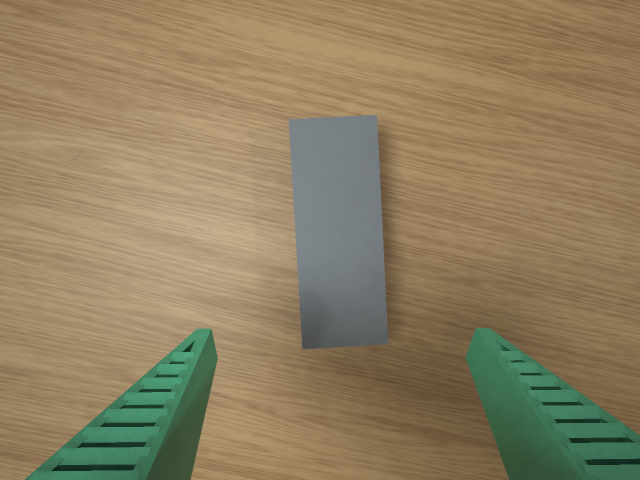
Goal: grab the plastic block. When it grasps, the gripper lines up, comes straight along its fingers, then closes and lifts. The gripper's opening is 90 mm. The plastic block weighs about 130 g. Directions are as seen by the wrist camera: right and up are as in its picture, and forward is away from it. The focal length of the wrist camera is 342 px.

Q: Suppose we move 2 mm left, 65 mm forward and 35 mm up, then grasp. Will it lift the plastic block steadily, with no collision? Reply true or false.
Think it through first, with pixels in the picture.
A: Open fingertips: (248, 241) and (414, 242)
Their height above the table: 18 mm
Way in: clear.
The fingers overlap it by 14 mm from their tips.
Width at the pads: 45 mm
Once gripped, the pads press on it head-on.
Weight: about 130 g
Center of mass: (337, 233)
The pads can hold that.
Answer: true

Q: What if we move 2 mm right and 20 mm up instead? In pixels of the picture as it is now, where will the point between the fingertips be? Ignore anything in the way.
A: (348, 286)

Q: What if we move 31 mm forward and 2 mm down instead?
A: (338, 326)

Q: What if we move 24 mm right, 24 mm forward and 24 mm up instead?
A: (396, 270)

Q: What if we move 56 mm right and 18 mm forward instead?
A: (479, 329)

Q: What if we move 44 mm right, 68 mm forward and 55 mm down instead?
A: (415, 407)

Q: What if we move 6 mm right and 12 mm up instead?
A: (362, 310)

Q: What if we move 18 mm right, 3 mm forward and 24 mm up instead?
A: (392, 274)

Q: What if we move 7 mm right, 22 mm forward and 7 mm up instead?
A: (357, 311)
